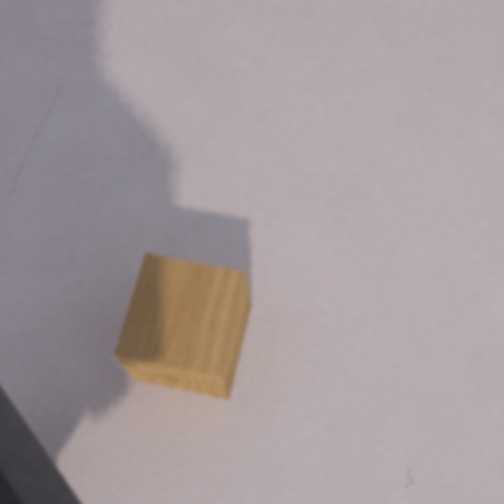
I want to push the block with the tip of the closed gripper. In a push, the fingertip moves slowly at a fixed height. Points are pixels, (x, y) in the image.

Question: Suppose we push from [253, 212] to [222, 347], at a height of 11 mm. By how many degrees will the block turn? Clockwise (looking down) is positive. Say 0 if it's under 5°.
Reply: 43
